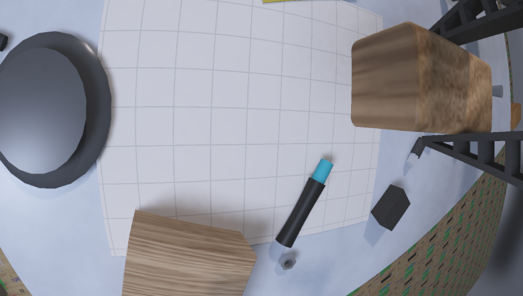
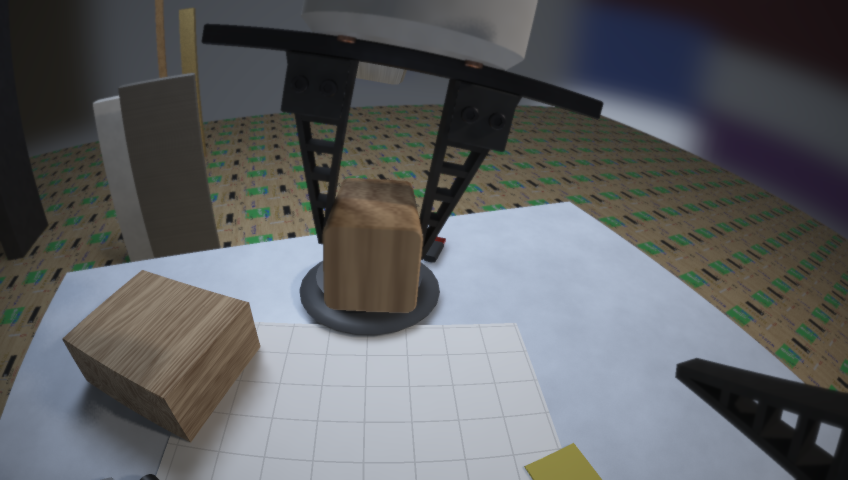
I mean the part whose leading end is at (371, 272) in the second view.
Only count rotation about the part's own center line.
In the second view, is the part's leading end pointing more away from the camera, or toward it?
toward
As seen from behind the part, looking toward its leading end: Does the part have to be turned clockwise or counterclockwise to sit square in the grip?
counterclockwise
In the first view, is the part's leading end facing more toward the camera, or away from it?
away
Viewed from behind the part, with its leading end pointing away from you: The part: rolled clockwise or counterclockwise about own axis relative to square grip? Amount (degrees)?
clockwise, 7°
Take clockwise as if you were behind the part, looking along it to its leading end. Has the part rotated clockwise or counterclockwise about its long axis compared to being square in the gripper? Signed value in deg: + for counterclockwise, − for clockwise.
-7
